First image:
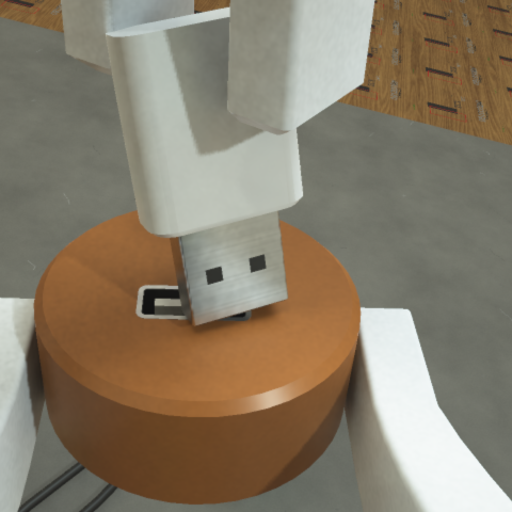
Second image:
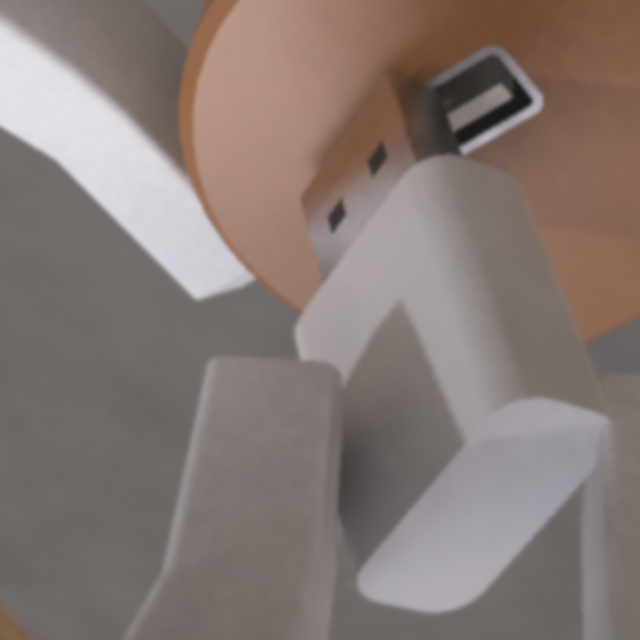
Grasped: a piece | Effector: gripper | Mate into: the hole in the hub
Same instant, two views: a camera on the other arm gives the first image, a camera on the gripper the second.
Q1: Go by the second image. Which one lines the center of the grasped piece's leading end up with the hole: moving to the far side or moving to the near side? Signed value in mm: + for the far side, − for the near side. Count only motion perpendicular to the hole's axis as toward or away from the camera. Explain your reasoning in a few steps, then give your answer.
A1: The second image: tip at (368, 145), hole at (442, 120)
The first image: tip at (235, 306), hole at (193, 302)
Let g be the gap along the axis, d the offset away from the second image's camera, and s the offset to the right in the second image
s ≈ -4.9 mm
In the second image it looks 2.2 mm out along the axis: 0.55 g + 0.83 d + 0.03 s = 2.2
In the first image it looks 4.9 mm across the axis (right is positive): 0.69 d - 0.73 s = 4.9
Solving: g = 1.4 mm, d = 1.9 mm
Answer: -1.9
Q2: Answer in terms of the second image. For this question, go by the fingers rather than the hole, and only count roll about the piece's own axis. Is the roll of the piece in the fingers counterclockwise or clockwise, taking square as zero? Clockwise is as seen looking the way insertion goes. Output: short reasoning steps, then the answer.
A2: Across its tip, its midline runs from (324, 206) to (414, 80)
Square in the fingers, that would run from (369, 210) to (367, 75)
So it's rolled about 32° clockwise
Answer: Clockwise
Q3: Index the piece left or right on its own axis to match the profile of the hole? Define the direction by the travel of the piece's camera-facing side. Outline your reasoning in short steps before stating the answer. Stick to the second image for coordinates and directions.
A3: Across its tip, its midline runs from (324, 206) to (414, 80)
Matched to the hole, that would run from (301, 193) to (436, 95)
So it's rolled about 21° left
Answer: Right
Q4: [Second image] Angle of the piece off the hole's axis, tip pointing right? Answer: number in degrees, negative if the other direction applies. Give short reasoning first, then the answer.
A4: Tip at (368, 145)
30 mm back along its center line: (470, 468)
If it were straight, that would be at (322, 445)
The difference has a component of 150.9 px right
At about 17.54 px/mm, that's 150.9 / 17.54 = 8.6 mm
Its tail end leans asin(8.6 / 30) = 17° that way, so its tip points left
Answer: -17
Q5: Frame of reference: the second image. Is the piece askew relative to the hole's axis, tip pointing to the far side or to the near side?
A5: Near side
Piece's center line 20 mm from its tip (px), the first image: (211, 143)
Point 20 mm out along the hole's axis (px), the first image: (197, 158)
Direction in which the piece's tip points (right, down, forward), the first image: [0.15, 0.91, 0.39]
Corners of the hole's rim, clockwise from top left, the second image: (349, 138), (495, 51), (536, 102), (392, 186)
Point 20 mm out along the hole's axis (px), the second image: (424, 303)
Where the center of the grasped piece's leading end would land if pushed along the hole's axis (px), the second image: (369, 135)
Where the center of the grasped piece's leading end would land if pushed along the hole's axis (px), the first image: (234, 313)
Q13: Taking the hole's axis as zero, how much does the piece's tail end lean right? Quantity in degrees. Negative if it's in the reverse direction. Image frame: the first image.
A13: -10
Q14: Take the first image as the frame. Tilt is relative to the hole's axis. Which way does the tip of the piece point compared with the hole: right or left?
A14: Right
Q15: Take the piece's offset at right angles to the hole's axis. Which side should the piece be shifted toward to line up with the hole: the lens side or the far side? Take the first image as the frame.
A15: the far side
